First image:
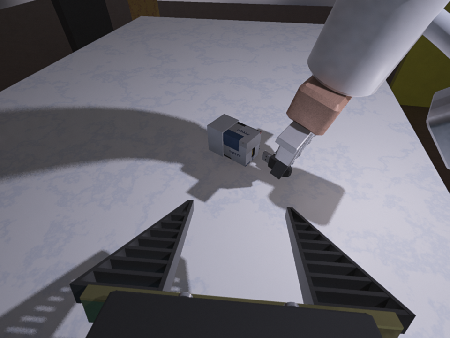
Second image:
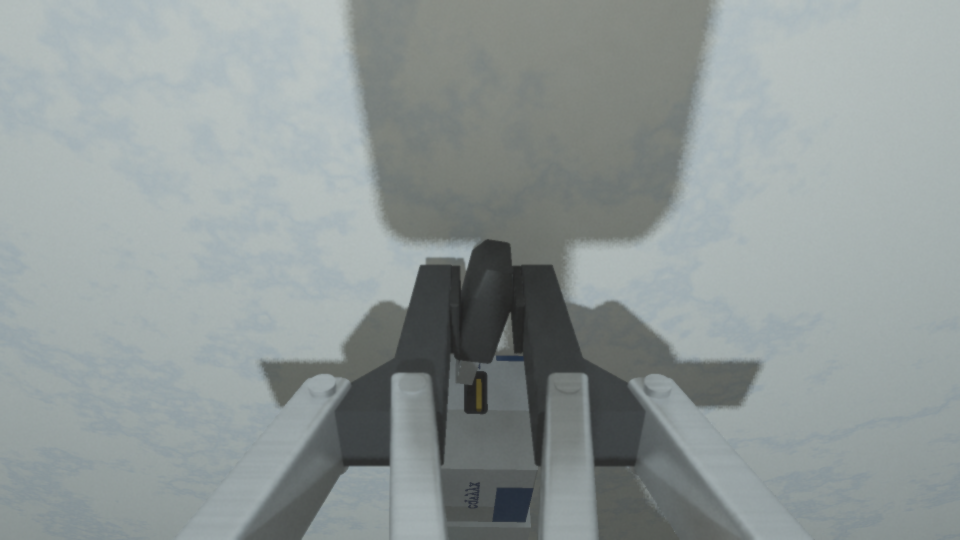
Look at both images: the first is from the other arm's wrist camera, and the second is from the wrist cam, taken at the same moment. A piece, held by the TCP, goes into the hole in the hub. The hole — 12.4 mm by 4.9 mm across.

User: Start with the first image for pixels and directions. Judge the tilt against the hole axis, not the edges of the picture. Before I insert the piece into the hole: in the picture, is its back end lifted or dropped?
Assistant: Dropped
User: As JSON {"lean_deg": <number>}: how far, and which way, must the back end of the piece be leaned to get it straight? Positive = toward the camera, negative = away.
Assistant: {"lean_deg": -5}
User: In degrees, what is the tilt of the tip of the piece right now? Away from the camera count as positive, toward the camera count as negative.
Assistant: +5°
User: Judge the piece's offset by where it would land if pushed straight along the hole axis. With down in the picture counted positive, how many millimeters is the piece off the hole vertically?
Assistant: -3 mm
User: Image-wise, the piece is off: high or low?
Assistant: High
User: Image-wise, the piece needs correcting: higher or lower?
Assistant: Lower
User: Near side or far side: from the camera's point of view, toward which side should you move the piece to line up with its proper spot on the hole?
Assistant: Near side
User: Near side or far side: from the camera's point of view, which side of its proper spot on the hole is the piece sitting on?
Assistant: Far side
